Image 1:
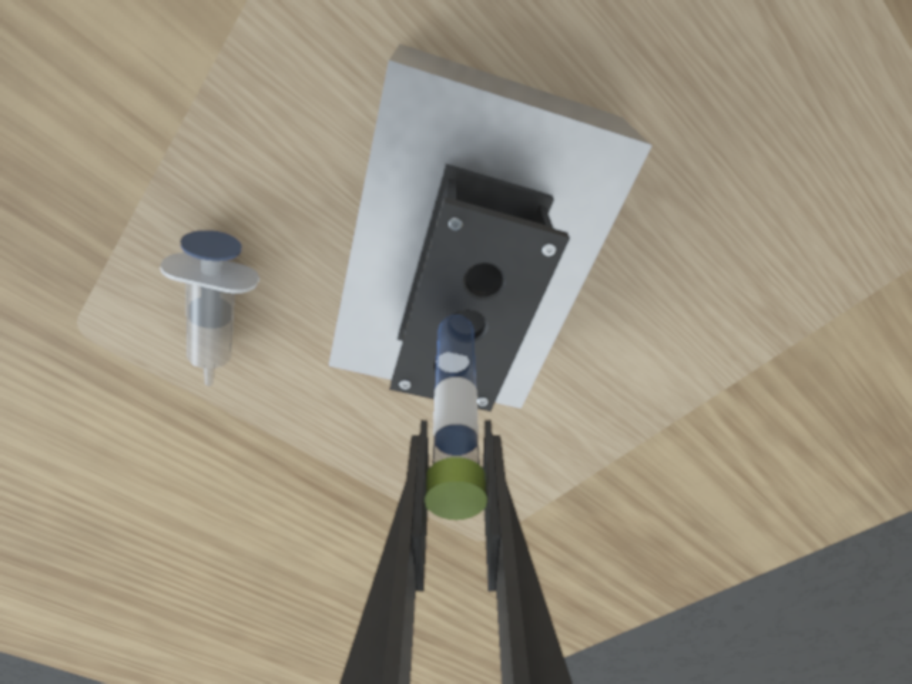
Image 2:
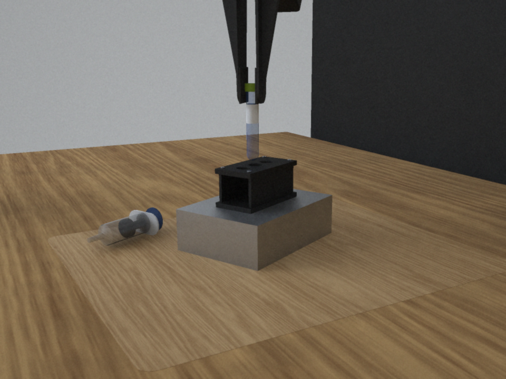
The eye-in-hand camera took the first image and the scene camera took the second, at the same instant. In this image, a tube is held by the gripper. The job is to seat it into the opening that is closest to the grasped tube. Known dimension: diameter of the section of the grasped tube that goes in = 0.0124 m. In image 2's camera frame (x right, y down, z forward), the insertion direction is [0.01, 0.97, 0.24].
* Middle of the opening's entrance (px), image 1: (467,326)
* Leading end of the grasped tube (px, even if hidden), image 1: (455,322)
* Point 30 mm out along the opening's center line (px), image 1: (469,379)
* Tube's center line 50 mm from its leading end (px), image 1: (455,422)
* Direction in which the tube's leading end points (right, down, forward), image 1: [0.00, -0.59, 0.81]
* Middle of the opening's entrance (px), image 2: (255,164)
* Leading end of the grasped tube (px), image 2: (252,160)
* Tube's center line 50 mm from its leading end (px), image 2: (252,110)
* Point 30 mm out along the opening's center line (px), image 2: (255,135)
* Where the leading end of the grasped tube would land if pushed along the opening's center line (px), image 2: (252,163)
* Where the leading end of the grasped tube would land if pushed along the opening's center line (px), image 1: (455,317)

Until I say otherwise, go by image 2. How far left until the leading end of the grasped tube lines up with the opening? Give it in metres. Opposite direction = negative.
-0.0026

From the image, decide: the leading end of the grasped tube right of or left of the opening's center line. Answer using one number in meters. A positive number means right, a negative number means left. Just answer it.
-0.0026

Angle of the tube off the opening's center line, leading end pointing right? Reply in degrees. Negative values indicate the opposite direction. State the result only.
0

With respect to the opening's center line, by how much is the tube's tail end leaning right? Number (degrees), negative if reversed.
0

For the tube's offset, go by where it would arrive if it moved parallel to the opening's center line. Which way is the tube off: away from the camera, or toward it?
away
